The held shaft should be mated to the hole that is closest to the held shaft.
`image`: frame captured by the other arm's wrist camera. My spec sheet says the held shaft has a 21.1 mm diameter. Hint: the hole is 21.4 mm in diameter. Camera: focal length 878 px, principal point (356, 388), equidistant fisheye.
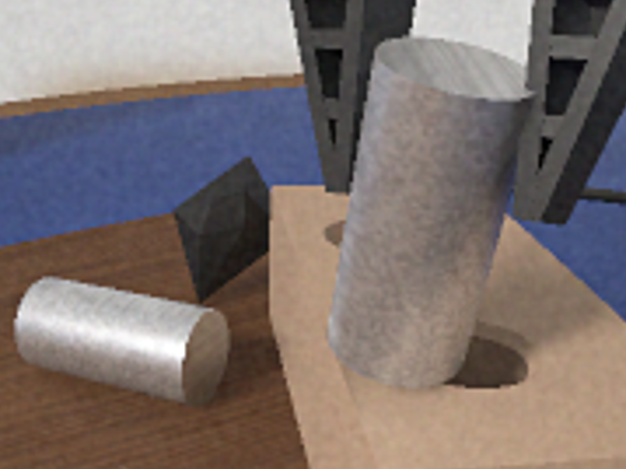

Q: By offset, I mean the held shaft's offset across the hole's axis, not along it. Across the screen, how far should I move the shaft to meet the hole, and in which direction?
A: 11 mm to the right

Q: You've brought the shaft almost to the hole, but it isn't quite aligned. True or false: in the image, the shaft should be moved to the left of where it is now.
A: False

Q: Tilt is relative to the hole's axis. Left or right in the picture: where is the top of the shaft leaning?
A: Right

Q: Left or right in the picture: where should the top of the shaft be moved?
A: Left

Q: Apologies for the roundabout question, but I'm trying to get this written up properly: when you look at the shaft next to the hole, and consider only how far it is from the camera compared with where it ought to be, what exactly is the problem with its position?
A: It's too close to the camera

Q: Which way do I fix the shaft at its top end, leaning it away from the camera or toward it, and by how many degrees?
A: Away from the camera, 11°

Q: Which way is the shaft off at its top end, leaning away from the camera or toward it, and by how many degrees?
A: Toward the camera, 11°

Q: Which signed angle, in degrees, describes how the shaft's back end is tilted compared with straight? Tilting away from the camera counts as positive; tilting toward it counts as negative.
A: -11°
